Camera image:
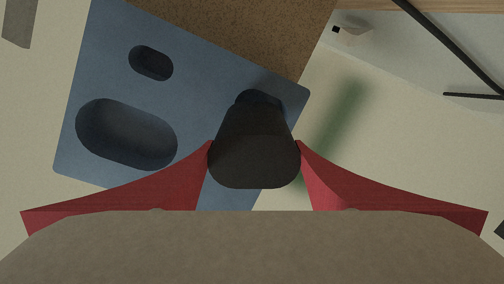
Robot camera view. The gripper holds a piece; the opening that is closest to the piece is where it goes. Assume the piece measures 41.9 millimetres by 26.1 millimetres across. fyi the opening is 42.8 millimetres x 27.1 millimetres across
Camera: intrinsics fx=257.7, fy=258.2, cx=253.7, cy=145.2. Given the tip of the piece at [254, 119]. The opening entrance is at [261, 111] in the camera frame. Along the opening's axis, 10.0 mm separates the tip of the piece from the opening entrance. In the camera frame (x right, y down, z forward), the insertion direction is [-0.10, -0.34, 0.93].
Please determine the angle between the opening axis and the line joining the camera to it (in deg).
15 degrees
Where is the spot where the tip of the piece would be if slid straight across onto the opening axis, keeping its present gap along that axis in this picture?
[263, 114]
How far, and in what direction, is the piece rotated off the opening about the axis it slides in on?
25 degrees counterclockwise
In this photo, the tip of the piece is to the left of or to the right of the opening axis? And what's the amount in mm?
left, 7 mm
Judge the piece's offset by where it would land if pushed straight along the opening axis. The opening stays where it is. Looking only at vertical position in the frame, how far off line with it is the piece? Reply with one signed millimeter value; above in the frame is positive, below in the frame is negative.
-4 mm
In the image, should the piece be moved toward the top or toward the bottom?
Top
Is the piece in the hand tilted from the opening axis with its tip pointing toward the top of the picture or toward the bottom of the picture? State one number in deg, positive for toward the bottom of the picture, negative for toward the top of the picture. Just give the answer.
0
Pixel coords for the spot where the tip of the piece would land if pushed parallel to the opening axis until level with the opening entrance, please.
[252, 116]
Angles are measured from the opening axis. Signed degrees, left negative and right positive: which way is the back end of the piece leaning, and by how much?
-6°
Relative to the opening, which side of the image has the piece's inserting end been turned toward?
Right
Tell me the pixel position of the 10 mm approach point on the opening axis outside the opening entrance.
[263, 114]
